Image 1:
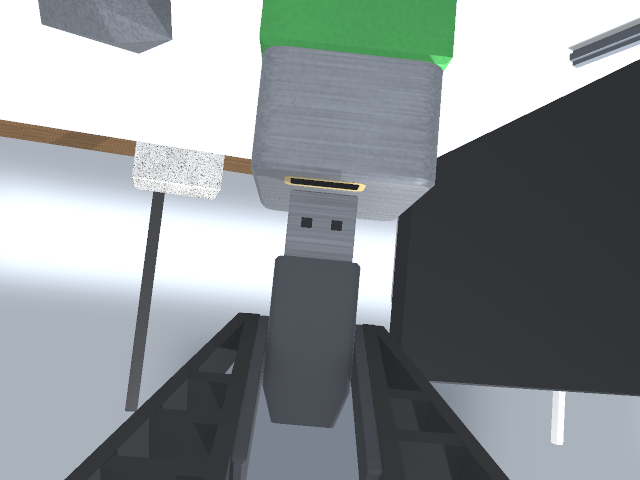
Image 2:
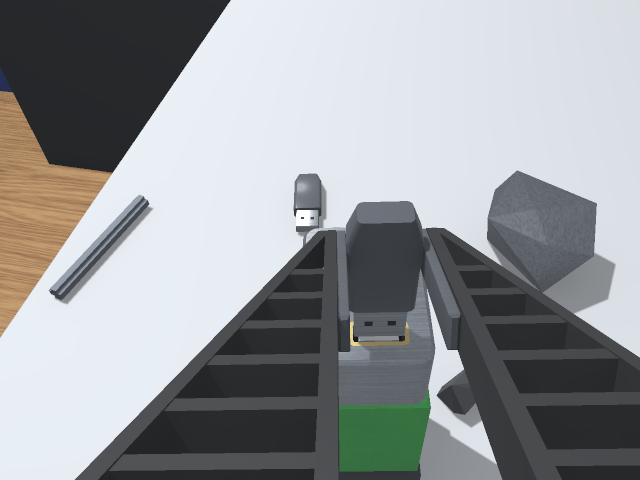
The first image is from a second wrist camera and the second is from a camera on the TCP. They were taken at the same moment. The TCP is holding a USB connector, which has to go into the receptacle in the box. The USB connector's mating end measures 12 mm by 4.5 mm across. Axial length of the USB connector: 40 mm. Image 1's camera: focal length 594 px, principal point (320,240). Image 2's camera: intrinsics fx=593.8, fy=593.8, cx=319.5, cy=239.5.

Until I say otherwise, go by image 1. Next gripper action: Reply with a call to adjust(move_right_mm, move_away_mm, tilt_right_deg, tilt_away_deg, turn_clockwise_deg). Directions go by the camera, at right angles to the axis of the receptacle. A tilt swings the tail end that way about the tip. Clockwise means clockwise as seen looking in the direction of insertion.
adjust(-0.1, 0.0, 0, 0, 0)
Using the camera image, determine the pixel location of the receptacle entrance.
(324,184)
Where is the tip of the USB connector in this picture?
(323,194)
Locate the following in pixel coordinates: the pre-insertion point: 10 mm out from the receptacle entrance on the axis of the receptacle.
(319,238)
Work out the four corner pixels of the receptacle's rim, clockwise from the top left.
(290,177), (360,184), (357,190), (290,183)
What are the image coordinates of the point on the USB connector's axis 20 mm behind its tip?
(313,305)
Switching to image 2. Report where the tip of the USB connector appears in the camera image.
(378,328)
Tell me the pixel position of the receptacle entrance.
(378,333)
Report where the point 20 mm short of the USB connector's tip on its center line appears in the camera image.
(381,277)
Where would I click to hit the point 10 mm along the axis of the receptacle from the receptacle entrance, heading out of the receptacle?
(380,309)
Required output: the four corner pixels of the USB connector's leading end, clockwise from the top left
(353,321), (403,320), (404,336), (353,337)
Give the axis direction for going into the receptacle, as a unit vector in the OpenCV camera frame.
[0.04, 0.66, 0.75]
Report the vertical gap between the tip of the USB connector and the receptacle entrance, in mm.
2.0 mm
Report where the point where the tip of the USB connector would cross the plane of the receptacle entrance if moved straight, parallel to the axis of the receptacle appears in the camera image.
(378,333)
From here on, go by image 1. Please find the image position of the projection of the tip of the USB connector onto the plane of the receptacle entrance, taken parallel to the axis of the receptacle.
(324,184)
